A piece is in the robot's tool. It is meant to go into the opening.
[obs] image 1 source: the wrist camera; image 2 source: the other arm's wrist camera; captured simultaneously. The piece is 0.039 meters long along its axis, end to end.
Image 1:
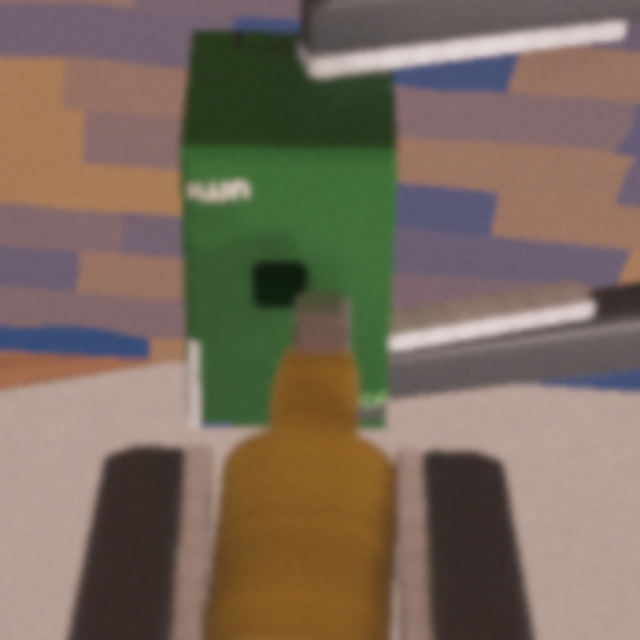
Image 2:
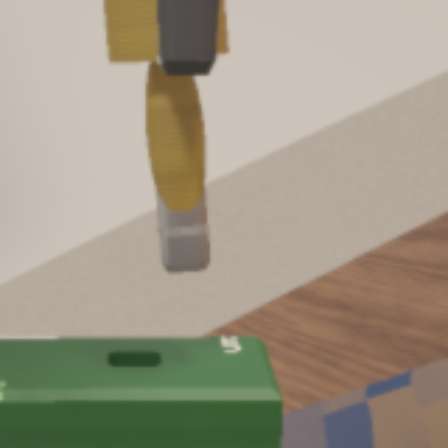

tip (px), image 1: (323, 308)
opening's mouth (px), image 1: (279, 284)
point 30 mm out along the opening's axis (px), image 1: (272, 518)
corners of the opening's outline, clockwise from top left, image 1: (250, 260), (309, 261), (308, 308), (250, 308)
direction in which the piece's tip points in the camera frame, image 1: [0.07, -0.72, 0.69]
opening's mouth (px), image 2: (134, 359)
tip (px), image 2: (186, 268)
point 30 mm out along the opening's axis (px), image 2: (134, 44)
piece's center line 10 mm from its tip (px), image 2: (177, 159)
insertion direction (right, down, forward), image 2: [0.01, 0.93, 0.37]
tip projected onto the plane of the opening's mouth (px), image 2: (185, 370)
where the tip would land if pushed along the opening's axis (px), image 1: (323, 240)
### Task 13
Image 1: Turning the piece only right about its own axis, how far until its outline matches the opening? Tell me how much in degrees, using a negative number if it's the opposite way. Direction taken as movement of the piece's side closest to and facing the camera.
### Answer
0
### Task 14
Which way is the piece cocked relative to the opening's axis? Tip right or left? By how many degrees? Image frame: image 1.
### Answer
3° right
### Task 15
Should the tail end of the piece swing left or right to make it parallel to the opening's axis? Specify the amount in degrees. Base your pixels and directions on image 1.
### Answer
3° right
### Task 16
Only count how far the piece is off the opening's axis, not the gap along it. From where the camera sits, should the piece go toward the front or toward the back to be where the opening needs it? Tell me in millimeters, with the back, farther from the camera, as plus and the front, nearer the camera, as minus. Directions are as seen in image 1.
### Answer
+4.7 mm
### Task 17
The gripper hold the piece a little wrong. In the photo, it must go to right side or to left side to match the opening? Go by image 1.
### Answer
Left side
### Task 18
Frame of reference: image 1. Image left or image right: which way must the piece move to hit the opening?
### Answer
Image left
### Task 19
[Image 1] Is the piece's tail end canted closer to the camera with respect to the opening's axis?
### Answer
no
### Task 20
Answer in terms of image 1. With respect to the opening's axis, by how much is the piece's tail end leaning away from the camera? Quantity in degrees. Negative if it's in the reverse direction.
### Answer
5
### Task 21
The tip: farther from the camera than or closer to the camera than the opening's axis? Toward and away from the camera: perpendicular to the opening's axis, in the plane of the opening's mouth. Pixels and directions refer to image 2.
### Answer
closer
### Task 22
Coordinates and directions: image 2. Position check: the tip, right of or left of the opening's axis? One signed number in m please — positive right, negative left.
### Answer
0.0048
